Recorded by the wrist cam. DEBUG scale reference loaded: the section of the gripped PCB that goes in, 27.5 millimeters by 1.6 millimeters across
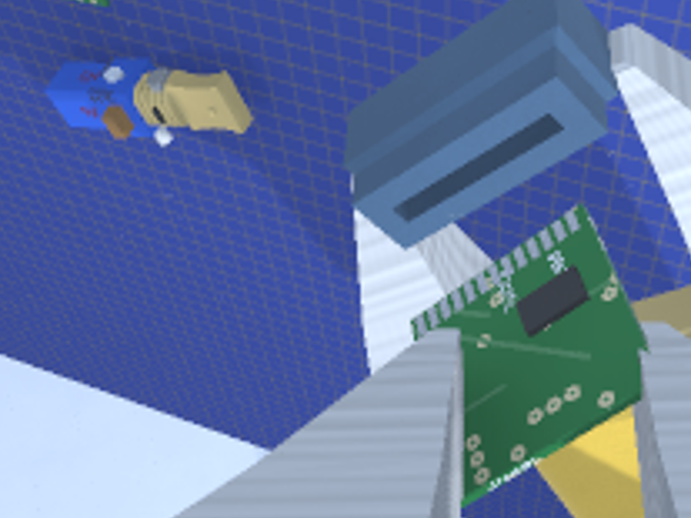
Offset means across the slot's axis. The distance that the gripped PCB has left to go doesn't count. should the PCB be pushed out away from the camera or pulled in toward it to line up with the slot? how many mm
pushed out away from the camera, 5 mm
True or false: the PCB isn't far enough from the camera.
True
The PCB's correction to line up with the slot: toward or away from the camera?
Away
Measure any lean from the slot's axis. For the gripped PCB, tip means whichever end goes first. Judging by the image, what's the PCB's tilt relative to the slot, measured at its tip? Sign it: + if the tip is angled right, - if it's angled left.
-13°
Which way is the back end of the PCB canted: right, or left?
It's canted right.
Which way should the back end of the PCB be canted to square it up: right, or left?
It should be canted left.
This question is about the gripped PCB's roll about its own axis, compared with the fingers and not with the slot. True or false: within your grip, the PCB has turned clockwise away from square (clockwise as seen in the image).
False
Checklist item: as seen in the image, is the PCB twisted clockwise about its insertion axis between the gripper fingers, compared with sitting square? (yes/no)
No
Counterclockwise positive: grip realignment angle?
-31°
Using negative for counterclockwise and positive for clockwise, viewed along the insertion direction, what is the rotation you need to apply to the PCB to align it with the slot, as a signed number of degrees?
-4°
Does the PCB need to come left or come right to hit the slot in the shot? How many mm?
Left, 3 mm
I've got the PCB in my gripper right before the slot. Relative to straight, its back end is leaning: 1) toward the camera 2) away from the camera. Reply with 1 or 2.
1
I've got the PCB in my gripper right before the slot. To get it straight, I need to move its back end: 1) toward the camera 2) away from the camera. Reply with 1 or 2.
2
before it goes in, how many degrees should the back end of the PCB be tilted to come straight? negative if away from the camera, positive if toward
-7°
